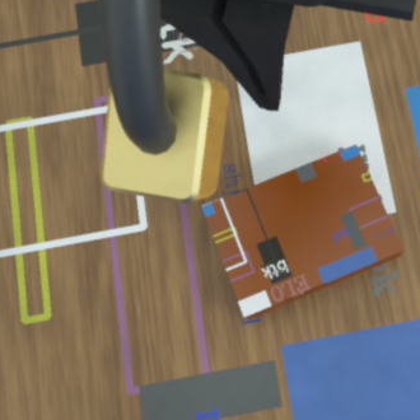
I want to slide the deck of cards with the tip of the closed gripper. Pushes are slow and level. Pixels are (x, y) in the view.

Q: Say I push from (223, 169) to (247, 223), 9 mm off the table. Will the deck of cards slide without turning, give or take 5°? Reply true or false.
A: false
